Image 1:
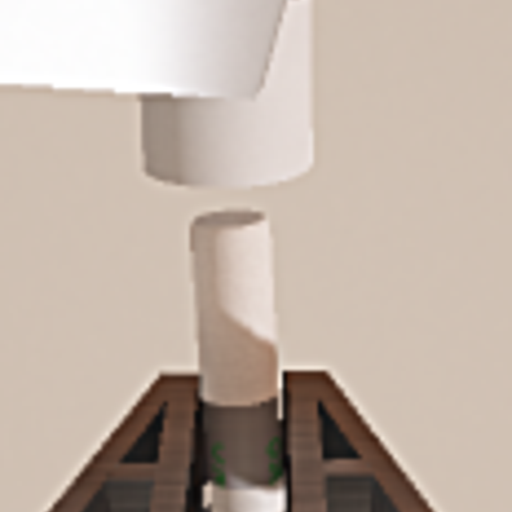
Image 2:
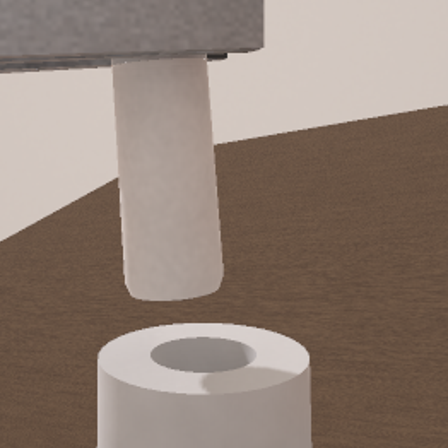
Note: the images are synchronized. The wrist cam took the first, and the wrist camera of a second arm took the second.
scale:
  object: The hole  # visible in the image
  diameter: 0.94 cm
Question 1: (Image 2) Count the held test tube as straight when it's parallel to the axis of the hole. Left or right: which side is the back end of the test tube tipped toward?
Left
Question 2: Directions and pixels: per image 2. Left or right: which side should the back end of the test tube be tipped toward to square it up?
Right
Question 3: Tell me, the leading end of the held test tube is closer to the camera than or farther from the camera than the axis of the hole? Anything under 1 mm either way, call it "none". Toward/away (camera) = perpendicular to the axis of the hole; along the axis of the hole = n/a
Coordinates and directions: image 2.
none
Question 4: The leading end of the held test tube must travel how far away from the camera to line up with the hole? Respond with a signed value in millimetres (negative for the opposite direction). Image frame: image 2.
+0.4
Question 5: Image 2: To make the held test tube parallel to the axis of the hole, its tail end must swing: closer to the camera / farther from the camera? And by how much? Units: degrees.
1° closer
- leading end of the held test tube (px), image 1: (228, 218)
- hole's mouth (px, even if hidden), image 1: (227, 163)
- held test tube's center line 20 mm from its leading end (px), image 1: (240, 390)
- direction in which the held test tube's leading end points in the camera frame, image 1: [-0.05, -0.94, -0.34]
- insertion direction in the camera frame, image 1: [-0.01, -0.92, -0.40]
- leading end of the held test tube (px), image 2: (175, 289)
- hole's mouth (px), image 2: (203, 353)
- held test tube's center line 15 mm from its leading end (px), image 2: (163, 119)
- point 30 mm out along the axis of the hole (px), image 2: (201, 15)
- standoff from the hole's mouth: 5.5 mm
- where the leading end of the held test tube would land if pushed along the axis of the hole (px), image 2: (175, 355)
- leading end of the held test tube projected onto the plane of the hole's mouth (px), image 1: (227, 169)
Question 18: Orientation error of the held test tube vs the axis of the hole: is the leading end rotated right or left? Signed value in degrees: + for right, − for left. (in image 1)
-2
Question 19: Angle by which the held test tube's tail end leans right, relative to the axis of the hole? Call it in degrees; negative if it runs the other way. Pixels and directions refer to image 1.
+2
